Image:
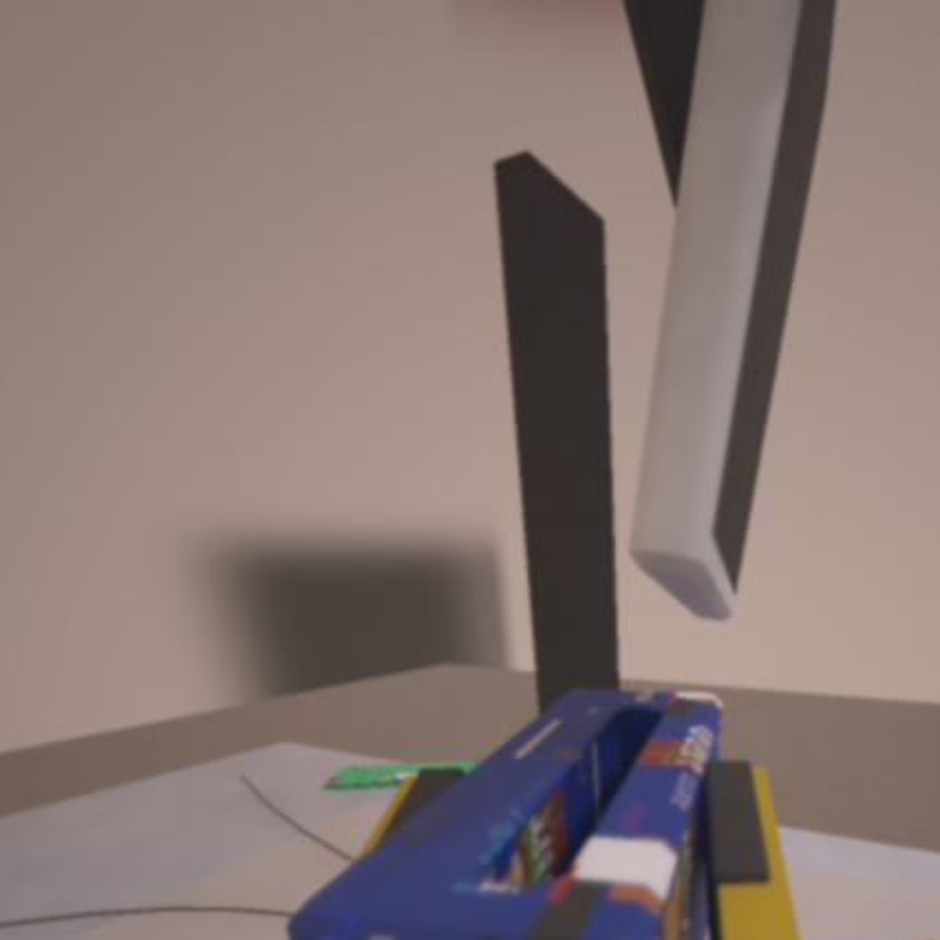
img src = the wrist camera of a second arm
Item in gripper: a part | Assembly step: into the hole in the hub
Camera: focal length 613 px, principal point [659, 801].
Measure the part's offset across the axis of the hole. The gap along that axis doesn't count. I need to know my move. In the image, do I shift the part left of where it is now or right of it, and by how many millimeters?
Left of it, 16 mm

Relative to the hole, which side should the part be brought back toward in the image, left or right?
Left

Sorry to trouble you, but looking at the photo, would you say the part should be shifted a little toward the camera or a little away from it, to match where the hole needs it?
toward

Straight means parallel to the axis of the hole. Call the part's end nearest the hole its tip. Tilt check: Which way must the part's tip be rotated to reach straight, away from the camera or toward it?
The tip must be rotated 10.6° away from the camera.

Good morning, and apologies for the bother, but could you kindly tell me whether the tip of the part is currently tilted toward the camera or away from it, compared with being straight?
Toward

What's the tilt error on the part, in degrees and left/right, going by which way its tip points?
9.7° left

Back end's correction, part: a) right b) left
b

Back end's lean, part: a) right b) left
a
